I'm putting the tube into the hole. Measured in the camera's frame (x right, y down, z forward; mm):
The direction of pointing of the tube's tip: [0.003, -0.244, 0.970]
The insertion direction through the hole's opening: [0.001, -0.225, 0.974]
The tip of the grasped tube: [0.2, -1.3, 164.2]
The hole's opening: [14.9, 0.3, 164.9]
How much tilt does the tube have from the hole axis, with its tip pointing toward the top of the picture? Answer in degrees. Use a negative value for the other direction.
1
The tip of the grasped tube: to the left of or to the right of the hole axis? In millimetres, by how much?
14.7 mm left
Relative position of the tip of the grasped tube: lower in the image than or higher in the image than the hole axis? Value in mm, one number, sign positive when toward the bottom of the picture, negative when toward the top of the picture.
-1.8
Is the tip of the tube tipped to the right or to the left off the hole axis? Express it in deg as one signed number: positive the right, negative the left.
0
